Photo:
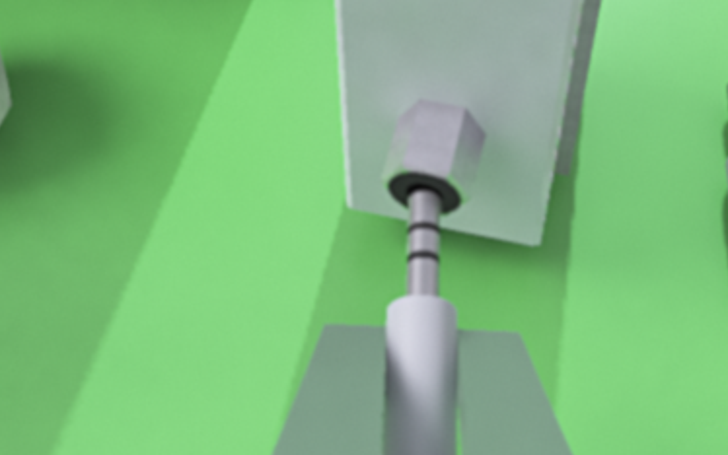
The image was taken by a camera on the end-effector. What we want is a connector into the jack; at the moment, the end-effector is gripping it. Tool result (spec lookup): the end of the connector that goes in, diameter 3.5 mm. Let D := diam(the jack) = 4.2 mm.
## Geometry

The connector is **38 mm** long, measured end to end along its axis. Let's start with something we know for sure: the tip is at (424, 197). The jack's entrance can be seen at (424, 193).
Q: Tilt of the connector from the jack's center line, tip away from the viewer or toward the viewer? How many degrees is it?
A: 3 degrees away

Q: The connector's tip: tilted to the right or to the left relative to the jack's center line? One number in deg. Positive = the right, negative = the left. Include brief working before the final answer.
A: Tip at (424, 197)
20 mm back along its center line: (421, 367)
If it were straight, that would be at (381, 364)
The difference has a component of 39.1 px to the right
At about 10.08 px/mm, that's 39.1 / 10.08 = 3.9 mm
Its tail end leans asin(3.9 / 20) = 11° that way, so its tip points to the left
Final answer: -11
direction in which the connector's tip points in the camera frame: [0.03, -0.75, 0.67]
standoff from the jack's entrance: 0.4 mm
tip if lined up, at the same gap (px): (423, 196)
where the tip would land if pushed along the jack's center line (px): (425, 194)
